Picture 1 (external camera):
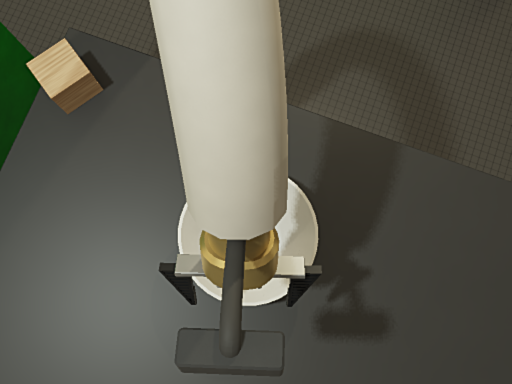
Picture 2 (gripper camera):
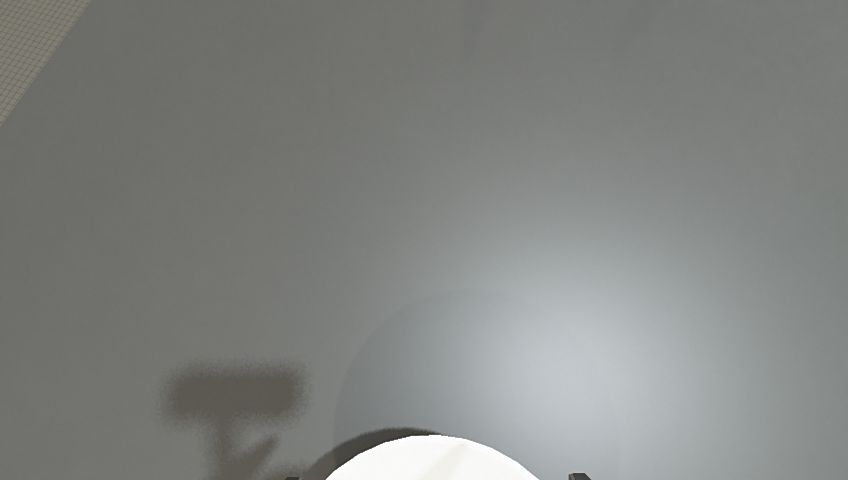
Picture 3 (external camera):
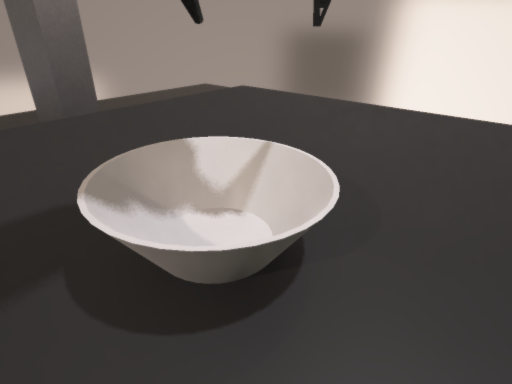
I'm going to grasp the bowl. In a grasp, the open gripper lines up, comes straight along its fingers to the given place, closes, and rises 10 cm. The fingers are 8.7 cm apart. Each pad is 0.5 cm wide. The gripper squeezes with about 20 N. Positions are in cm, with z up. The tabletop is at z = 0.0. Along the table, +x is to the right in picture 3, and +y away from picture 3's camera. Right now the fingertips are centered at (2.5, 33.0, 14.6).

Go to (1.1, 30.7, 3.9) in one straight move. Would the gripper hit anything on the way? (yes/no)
yes
